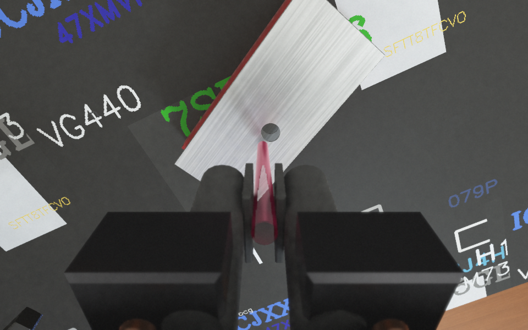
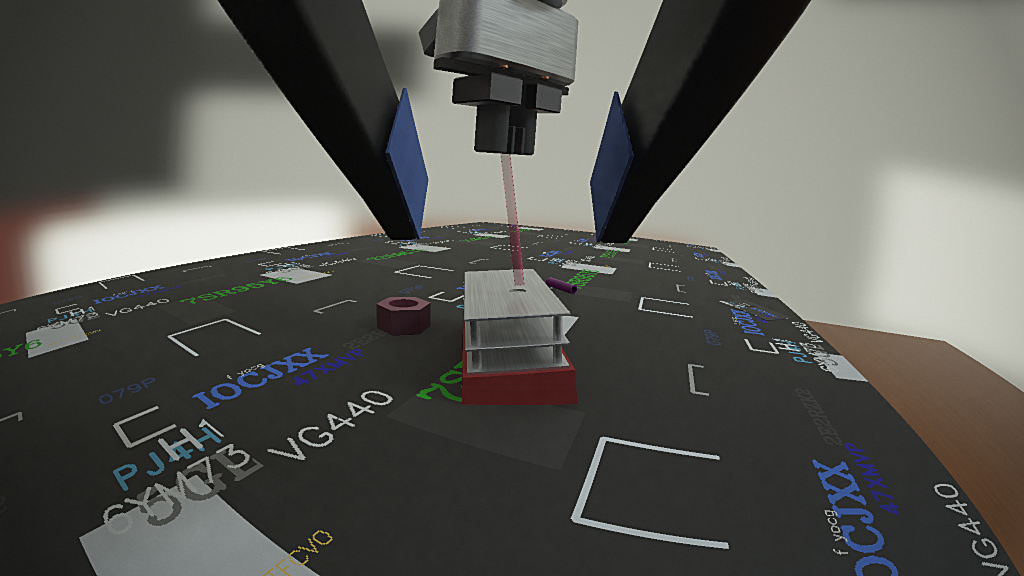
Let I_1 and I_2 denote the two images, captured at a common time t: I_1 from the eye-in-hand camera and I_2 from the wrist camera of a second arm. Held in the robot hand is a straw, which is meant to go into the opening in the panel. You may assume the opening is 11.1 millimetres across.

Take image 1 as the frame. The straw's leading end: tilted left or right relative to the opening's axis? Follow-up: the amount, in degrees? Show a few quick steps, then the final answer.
Leading end at [262, 146]
50 mm back along its center line: [263, 170]
If it were straight, that would be at [262, 184]
The difference has a component of 1.5 px right
At about 2.48 px/mm, that's 1.5 / 2.48 = 0.6 mm
Its tail end leans asin(0.6 / 50) = 1° that way, so its leading end points left
Answer: left, 1°
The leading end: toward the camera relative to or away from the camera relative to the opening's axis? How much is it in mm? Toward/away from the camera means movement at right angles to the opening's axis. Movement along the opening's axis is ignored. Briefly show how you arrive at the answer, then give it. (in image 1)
Image 1: leading end at [262, 146], opening at [270, 132]
Image 2: leading end at [519, 284], opening at [517, 290]
Let g be the gap along the axis, d the offset away from image 1's camera, and s the offset to the right in image 1
s ≈ -4.7 mm
In image 1 it looks 7.3 mm out along the axis: 0.27 g + 0.96 d + 0.05 s = 7.3
In image 2 it looks 3.8 mm out along the axis: 0.97 g - 0.17 d + 0.18 s = 3.8
Solving: g = 5.9 mm, d = 6.2 mm
Answer: away, 6.2 mm
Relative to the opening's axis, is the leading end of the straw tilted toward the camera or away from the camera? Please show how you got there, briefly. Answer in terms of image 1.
If it were straight, the straw would be seen about 18° from end-on
It's seen about 11° from end-on
Its tail end leans 18 - 11 = 7° toward the camera, so its leading end points away from the camera
Answer: away
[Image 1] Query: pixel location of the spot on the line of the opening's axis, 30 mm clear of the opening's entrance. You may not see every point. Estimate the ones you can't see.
[271, 149]
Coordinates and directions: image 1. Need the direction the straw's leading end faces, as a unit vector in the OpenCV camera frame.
[-0.01, -0.25, 0.97]
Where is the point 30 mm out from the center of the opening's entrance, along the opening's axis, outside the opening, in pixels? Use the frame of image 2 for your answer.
[516, 243]
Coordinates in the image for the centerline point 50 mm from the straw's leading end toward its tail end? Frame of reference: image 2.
[510, 202]
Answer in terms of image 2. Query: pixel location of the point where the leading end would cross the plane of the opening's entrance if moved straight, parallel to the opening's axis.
[519, 294]
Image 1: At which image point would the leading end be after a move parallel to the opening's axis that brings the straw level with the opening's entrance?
[262, 143]
